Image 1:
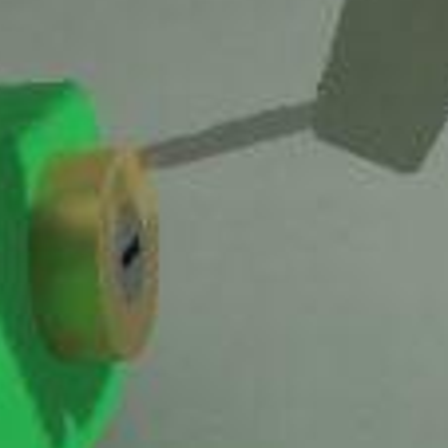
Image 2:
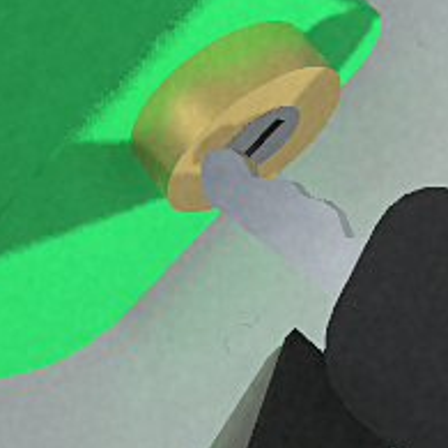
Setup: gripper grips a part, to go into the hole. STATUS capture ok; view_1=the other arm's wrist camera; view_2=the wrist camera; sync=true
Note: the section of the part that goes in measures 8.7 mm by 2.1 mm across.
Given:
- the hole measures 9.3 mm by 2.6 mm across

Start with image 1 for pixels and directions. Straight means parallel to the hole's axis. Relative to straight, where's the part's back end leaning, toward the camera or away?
It's leaning away from the camera.
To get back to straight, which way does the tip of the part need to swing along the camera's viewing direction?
Away from the camera
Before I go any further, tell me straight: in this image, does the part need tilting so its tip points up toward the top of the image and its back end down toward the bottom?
Yes
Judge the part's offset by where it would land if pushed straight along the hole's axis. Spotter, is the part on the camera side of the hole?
Yes
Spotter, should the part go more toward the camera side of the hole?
No
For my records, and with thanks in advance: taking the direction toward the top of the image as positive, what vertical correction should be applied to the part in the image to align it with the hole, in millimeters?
-13.0 mm
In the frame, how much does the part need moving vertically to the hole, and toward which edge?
13.0 mm, toward the bottom edge
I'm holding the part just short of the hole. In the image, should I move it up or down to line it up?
down
